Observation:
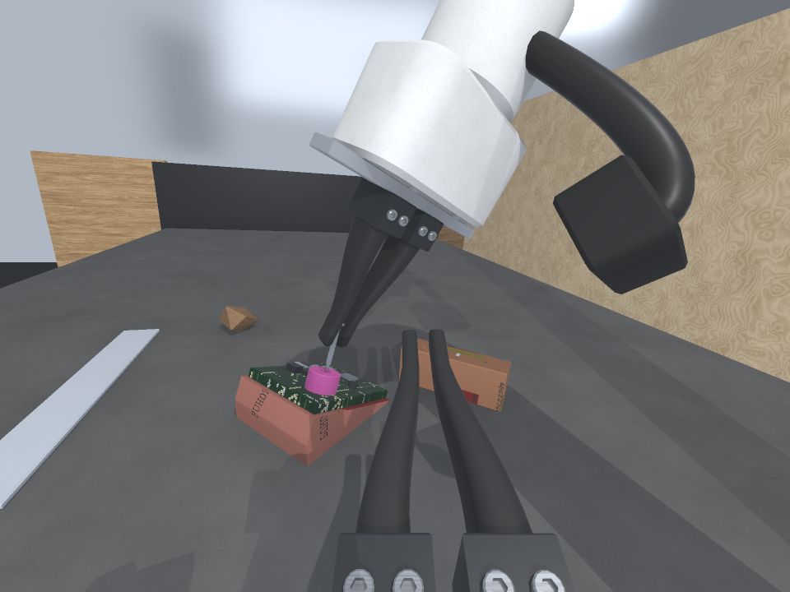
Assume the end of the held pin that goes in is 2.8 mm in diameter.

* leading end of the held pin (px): [326, 370]
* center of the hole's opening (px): [325, 371]
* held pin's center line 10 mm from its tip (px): [331, 353]
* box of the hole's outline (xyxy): [320, 369, 330, 372]
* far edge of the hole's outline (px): [325, 369]
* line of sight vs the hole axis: 75°
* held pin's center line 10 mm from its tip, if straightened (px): [330, 353]
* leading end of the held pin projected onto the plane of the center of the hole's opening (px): [326, 370]
